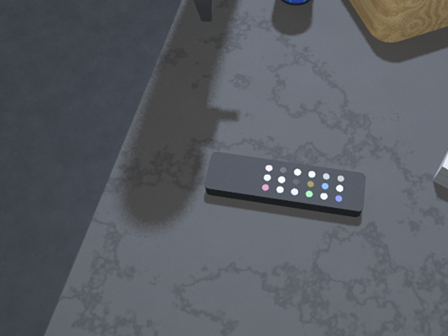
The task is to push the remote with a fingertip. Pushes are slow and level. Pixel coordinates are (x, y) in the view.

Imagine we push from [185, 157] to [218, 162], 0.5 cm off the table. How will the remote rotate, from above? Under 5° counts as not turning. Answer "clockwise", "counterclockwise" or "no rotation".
no rotation
